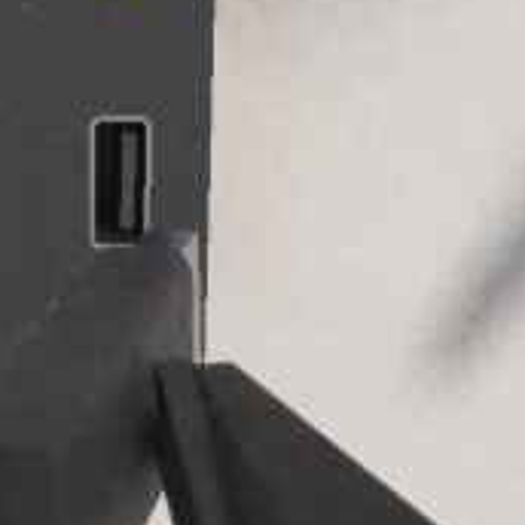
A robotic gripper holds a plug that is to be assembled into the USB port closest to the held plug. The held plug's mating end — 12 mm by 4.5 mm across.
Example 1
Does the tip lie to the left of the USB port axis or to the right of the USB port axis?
Right
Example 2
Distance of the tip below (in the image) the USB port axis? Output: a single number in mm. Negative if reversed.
0
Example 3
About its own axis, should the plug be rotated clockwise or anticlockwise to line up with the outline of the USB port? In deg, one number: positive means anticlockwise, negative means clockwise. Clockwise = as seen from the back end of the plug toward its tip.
-2.5
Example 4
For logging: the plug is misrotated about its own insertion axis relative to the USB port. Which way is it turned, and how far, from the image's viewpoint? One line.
counterclockwise 2.5 degrees
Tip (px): [172, 301]
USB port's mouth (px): [120, 182]
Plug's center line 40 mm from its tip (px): [53, 481]
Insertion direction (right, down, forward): [-0.13, -0.31, 0.94]
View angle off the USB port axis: 14.8°
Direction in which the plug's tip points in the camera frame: [0.17, -0.29, 0.94]
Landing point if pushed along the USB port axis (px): [126, 178]
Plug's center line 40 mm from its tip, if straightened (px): [244, 489]
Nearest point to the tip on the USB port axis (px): [165, 306]
